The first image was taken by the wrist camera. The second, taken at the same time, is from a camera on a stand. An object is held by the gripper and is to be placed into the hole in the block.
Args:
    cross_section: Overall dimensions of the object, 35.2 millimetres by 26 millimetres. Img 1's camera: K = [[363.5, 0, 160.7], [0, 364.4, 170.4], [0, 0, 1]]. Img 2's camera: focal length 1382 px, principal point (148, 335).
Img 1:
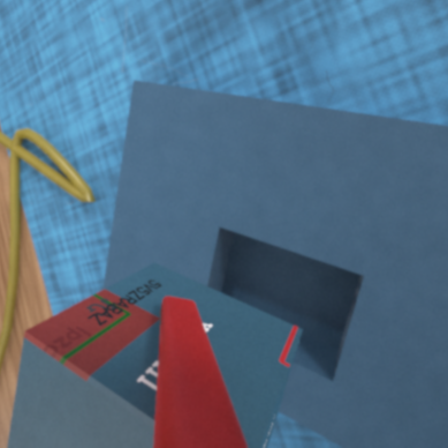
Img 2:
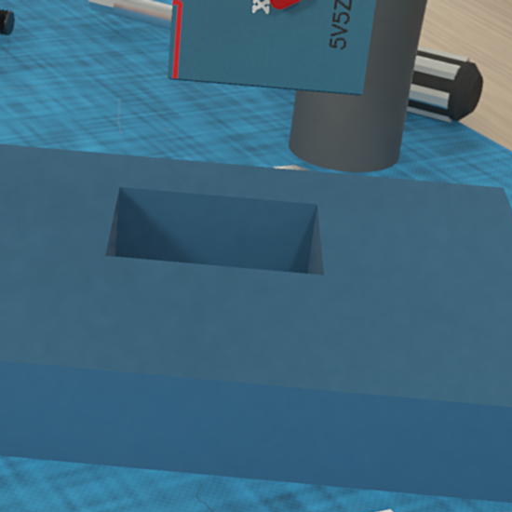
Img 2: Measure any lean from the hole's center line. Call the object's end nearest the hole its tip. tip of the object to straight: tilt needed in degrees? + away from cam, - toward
-2°
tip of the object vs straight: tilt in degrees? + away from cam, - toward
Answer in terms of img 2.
+2°
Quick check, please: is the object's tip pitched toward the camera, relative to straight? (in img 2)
No
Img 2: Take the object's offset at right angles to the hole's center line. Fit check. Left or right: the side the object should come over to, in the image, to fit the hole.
Left
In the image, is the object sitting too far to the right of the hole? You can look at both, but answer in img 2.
Yes
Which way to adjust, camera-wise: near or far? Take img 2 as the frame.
Far.
